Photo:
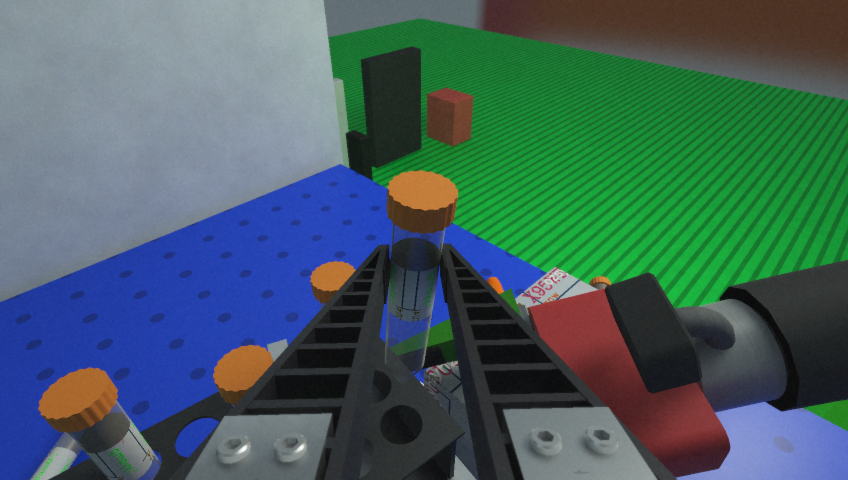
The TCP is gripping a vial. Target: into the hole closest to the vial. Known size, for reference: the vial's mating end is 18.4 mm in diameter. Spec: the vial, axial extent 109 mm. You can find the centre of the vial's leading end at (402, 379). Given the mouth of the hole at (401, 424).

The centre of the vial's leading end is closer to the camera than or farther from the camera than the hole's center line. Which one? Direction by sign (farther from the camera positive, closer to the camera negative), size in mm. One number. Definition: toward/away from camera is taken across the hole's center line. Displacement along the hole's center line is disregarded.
7.3
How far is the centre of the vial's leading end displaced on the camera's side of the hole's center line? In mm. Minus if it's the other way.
-7.3
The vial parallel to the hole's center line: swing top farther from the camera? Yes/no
Yes
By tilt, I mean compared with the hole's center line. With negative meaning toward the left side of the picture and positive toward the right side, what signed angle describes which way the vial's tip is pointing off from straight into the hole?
-5°
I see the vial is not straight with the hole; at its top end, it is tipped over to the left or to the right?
It is tipped to the right.
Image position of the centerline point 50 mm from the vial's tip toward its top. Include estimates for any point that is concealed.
(409, 310)
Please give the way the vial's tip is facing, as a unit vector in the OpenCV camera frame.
[-0.09, 0.76, 0.65]
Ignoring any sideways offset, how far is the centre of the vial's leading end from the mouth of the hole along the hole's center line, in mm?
26.6 mm
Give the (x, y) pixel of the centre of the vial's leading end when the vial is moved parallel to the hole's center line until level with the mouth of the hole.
(403, 410)
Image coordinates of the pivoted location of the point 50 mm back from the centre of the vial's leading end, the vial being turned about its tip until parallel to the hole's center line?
(398, 304)
